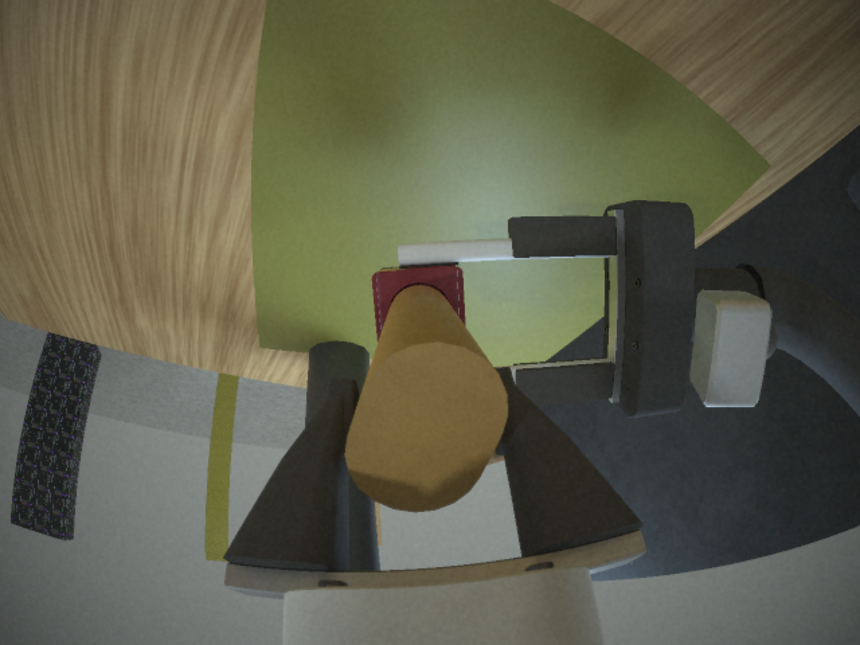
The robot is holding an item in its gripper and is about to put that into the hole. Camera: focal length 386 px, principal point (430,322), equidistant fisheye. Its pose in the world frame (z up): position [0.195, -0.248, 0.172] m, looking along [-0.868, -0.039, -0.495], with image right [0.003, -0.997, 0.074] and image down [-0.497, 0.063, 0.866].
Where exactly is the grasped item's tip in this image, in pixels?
(416,325)

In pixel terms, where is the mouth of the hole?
(420,324)

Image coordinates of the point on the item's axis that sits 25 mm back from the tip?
(417,336)

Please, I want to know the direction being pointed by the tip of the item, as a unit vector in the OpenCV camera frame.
[-0.05, -0.19, 0.98]

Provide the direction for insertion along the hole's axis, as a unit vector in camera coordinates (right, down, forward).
[-0.05, -0.19, 0.98]

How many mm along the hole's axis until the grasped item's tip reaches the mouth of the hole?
Hard to tell from nearly end-on: about 0 to 14 mm. A side view would settle it.

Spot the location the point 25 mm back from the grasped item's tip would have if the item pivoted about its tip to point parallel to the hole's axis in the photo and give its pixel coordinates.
(417,336)

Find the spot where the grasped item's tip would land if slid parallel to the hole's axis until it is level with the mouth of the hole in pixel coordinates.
(416,324)

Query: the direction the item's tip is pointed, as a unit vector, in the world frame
[-0.76, 0.00, -0.65]

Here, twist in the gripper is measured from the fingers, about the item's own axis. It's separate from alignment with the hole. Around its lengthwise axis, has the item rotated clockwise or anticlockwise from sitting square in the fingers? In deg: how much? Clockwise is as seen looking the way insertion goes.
25 degrees clockwise

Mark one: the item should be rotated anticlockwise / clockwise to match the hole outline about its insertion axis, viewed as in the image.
anticlockwise

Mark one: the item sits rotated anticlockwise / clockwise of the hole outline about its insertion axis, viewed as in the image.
clockwise

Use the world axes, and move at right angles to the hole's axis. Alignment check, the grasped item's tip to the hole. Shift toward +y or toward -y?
-y

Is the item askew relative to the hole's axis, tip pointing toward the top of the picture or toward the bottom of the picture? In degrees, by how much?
0 degrees

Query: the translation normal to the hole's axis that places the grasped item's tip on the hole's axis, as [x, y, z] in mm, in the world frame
[-0.1, -2.4, 0.2]
